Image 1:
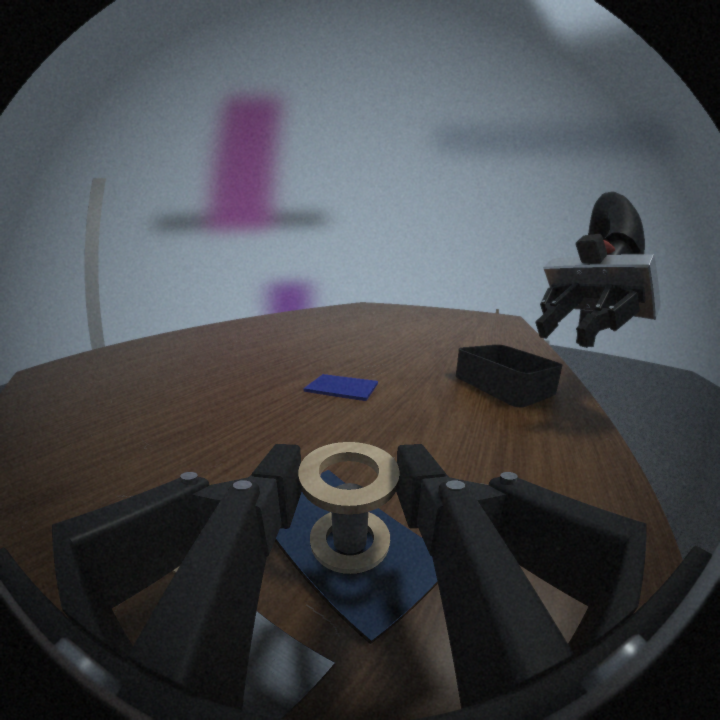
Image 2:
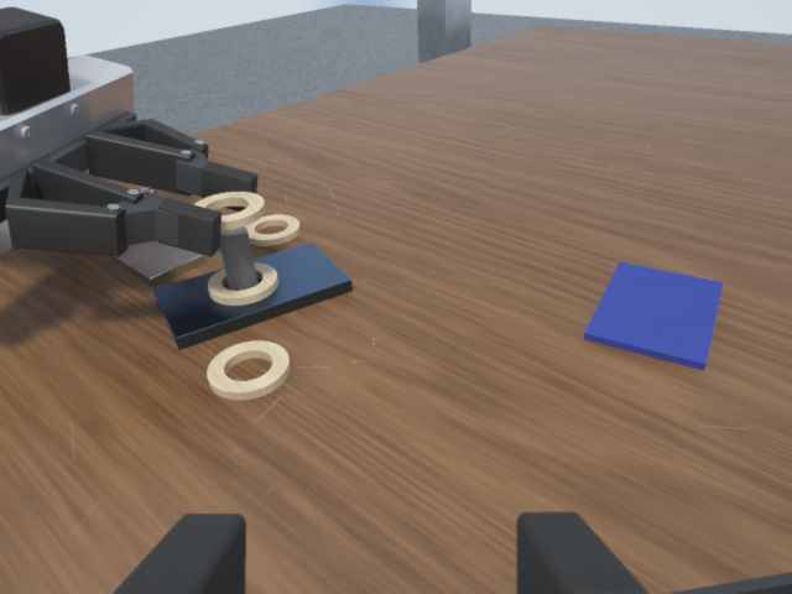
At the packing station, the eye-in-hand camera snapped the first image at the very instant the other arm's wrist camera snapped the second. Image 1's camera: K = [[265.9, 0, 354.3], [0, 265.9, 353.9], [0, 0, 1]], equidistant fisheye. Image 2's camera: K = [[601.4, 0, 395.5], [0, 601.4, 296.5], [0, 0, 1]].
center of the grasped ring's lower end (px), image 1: (348, 478)
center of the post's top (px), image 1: (349, 493)
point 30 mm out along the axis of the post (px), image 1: (349, 424)
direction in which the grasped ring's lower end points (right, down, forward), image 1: [-0.01, 0.97, 0.26]
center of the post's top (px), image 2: (231, 230)
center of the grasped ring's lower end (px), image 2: (228, 214)
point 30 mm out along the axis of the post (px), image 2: (218, 169)
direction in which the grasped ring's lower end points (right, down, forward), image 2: [0.05, 0.84, 0.54]
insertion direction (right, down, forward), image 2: [0.05, 0.84, 0.54]
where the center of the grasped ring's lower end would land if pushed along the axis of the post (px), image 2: (231, 229)
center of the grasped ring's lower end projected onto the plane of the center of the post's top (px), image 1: (349, 493)
